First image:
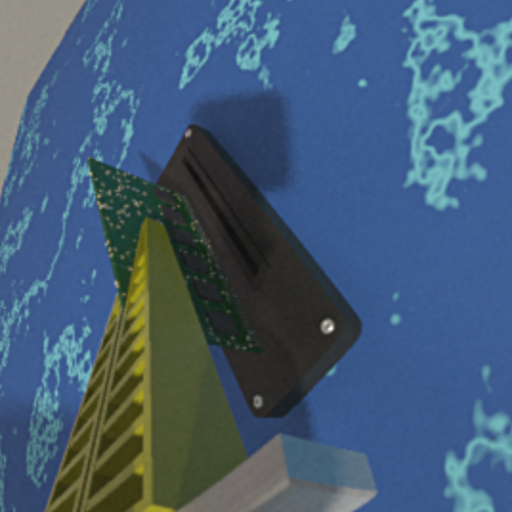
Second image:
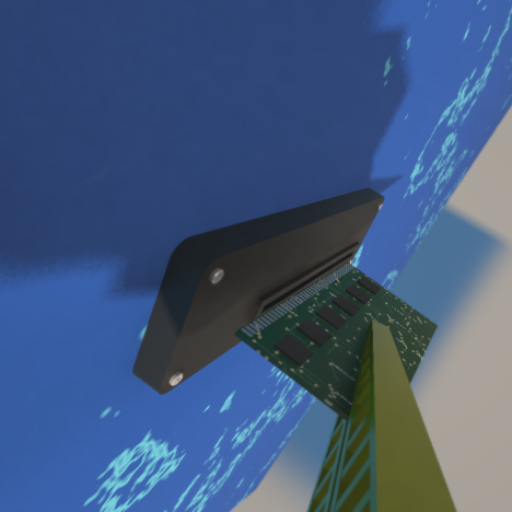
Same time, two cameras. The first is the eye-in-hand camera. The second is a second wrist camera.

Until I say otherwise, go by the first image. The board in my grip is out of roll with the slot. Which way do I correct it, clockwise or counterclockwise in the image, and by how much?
Counterclockwise, by 2°.
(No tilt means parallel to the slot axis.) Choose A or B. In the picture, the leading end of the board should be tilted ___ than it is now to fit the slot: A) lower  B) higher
B
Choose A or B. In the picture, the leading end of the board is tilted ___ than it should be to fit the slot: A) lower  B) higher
A
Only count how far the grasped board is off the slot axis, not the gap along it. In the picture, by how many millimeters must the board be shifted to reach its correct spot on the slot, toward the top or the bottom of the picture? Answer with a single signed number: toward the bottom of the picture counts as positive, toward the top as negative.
-20.7 mm
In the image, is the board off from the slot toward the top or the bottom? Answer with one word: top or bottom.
bottom
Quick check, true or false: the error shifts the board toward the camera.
True
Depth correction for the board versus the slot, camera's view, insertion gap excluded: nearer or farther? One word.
farther
